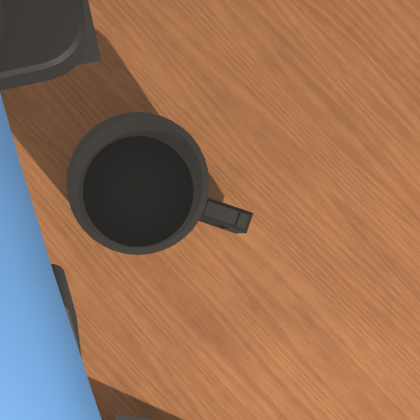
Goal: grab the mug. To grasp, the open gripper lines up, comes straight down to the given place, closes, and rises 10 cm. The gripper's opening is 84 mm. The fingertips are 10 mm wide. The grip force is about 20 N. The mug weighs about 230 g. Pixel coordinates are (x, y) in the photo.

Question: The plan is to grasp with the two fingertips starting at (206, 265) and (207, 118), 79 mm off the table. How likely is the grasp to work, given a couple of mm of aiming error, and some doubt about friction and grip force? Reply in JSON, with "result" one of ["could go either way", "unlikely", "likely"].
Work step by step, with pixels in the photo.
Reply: Way in: clear.
The fingers overlap it by 18 mm from their tips.
Width at the pads: 51 mm
Once gripped, the pads press on it head-on.
Weight: about 230 g
Center of mass: (147, 191), 31 mm horizontally from the middle of where it's gripped
The pads can hold that.
Answer: {"result": "likely"}
